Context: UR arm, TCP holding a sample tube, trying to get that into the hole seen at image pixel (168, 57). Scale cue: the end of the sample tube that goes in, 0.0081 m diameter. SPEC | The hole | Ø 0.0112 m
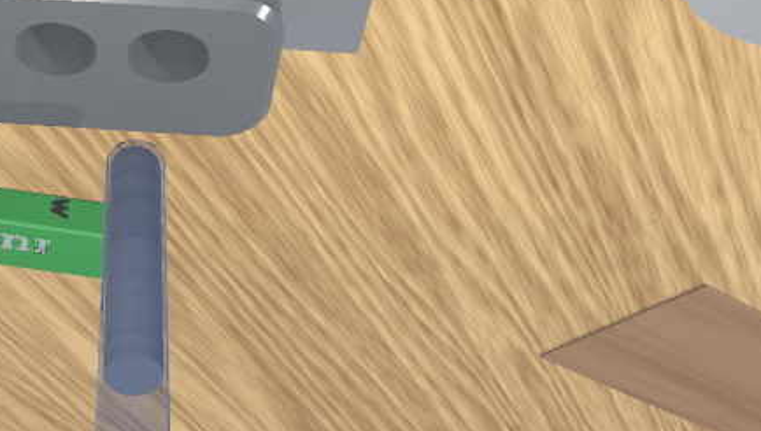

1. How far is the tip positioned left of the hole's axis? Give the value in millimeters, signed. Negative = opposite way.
+3.6
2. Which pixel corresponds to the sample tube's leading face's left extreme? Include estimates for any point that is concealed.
(109, 158)
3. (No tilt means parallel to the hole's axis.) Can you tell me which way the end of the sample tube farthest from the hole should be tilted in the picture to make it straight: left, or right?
Left
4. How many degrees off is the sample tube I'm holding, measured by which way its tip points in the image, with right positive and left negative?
-2.0°
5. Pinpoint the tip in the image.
(135, 159)
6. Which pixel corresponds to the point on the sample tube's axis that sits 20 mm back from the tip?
(134, 265)
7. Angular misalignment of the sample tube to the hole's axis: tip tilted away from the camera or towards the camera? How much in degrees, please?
15.6° away
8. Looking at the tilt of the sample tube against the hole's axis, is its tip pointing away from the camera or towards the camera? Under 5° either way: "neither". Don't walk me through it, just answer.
away
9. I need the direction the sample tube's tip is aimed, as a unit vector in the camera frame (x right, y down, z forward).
[0.02, -0.56, 0.83]
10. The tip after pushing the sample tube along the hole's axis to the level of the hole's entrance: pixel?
(138, 113)
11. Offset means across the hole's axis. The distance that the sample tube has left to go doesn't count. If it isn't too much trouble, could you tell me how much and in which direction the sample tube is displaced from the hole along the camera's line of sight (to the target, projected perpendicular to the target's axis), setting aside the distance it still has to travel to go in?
13.0 mm away from the camera
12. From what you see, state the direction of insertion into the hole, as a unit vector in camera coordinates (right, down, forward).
[0.06, -0.76, 0.64]
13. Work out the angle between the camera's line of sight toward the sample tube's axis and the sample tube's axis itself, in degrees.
40.5
